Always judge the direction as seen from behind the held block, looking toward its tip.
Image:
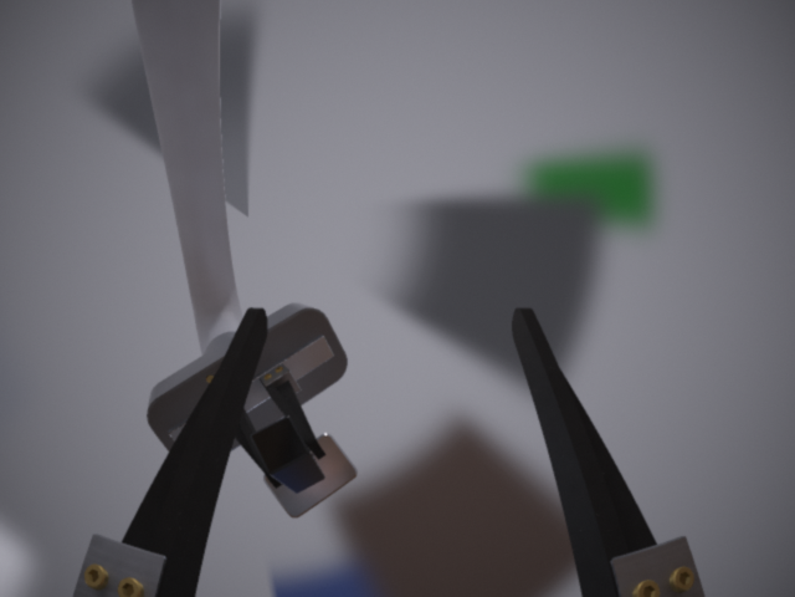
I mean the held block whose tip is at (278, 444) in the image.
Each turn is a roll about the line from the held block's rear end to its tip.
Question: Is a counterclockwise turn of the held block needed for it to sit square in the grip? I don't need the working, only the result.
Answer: No
